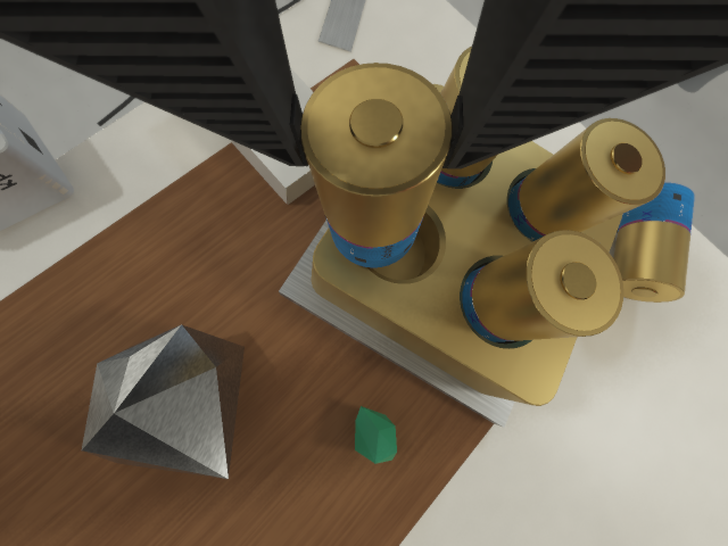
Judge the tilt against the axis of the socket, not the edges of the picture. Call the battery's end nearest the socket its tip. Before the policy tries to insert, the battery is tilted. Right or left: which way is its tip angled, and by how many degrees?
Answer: Right, 10 degrees
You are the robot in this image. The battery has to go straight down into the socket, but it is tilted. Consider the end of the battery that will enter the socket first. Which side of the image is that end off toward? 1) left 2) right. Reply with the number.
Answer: 2
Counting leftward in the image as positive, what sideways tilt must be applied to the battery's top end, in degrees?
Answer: -10°
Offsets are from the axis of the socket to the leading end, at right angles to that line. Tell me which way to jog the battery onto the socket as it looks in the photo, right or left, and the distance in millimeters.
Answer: Right, 12.7 millimeters
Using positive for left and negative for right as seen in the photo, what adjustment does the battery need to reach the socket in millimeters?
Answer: -12.7 mm
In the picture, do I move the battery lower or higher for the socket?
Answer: Move it lower in the picture.
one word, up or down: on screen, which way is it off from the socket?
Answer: up
